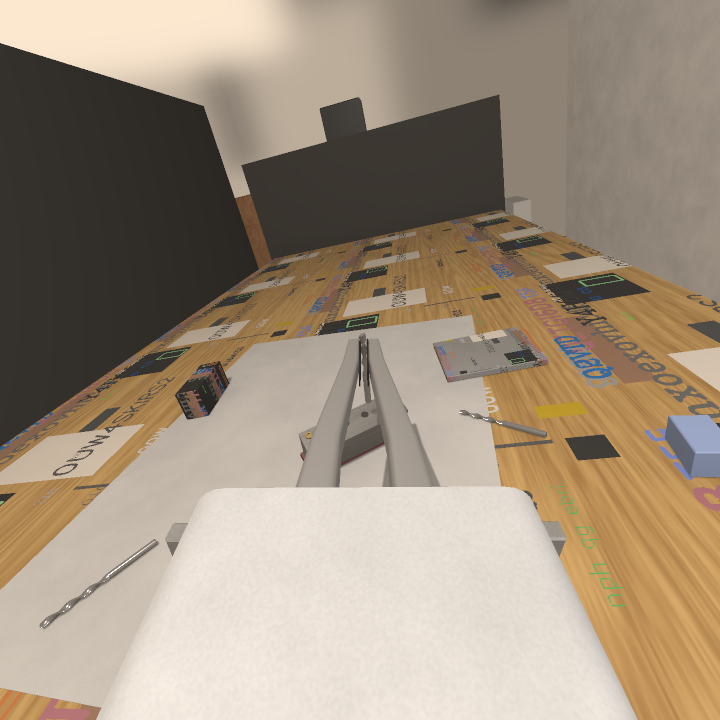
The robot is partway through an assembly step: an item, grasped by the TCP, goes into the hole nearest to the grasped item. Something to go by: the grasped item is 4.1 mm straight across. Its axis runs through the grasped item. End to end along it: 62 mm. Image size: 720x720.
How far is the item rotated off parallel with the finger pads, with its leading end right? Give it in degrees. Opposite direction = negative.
3
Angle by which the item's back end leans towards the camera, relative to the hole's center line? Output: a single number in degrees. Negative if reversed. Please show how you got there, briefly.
Leading end at x=368, y=401
50 mm back along its center line: x=363, y=350
If it were straight, that would be at x=368, y=350
The difference has a component of 0.1 px away from the camera
At about 1.28 px/mm, that's 0.1 / 1.28 = 0.1 mm
Its back end leans asin(0.1 / 50) = 0° that way
=> 0
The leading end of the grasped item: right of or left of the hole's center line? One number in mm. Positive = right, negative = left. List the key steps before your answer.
Leading end at x=368, y=401, hole at x=364, y=414
Gap along the axis ≈ 13.1 mm
Pushed straight in, it lands at x=368, y=412
Its miss has a component of 3.6 px right
Scale that way ≈ 1.44 px/mm
Offset = 3.6 / 1.44 = 2.5 mm
=> 2.5
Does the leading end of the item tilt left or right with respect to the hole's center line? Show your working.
Leading end at x=368, y=401
50 mm back along its center line: x=363, y=350
If it were straight, that would be at x=368, y=350
The difference has a component of 4.8 px left
At about 1.76 px/mm, that's 4.8 / 1.76 = 2.7 mm
Its back end leans asin(2.7 / 50) = 3° that way, so its leading end points right
=> Right
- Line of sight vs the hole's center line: 33°
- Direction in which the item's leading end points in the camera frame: [0.07, 0.66, 0.74]
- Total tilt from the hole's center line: 3°
